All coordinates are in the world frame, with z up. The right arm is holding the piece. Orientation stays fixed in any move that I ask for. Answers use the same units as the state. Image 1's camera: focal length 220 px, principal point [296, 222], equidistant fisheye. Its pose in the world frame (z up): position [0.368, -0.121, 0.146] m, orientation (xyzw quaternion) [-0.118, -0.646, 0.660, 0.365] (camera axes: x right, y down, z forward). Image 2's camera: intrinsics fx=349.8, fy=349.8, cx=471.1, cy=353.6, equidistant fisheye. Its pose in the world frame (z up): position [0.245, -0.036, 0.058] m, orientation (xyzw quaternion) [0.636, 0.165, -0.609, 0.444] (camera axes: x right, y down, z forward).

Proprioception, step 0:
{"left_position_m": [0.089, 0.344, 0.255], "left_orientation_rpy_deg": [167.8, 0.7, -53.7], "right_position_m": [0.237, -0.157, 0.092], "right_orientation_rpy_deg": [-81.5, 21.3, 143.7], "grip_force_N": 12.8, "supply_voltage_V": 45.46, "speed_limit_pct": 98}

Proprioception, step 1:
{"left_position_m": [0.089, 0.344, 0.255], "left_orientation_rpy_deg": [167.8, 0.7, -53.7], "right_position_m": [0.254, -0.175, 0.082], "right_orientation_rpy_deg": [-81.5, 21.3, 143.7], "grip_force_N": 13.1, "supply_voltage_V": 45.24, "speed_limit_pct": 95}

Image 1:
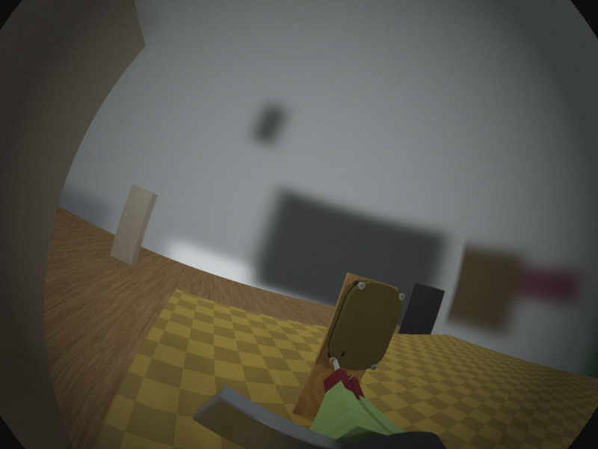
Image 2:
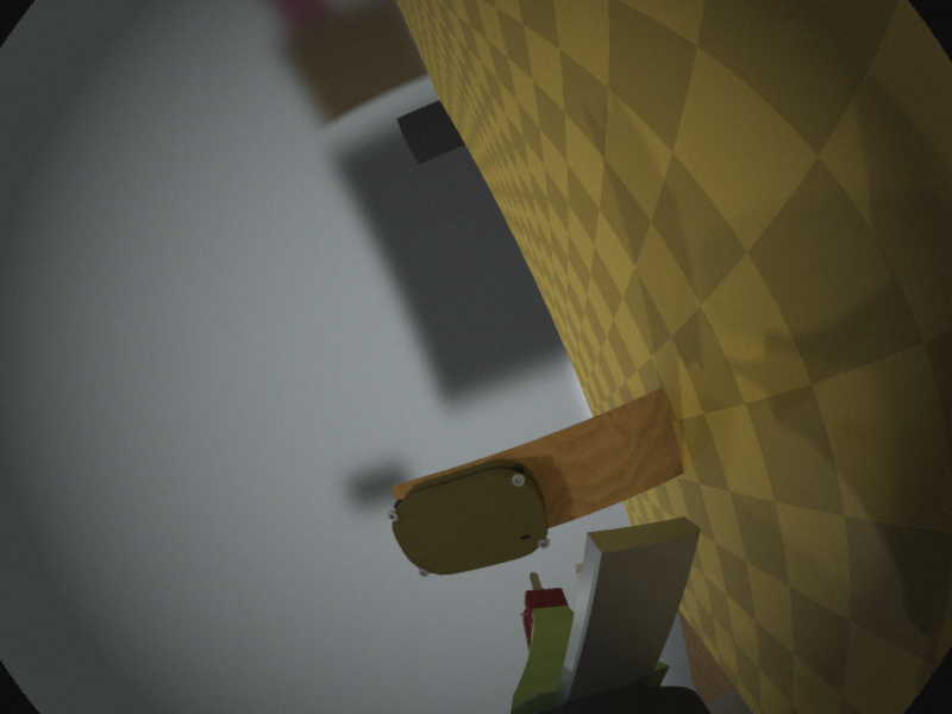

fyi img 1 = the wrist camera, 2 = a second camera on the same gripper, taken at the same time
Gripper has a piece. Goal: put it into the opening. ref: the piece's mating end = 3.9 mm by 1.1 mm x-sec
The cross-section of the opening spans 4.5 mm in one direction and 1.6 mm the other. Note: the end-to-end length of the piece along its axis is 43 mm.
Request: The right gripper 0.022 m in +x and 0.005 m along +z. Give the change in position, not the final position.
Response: [0.022, 0.000, 0.005]
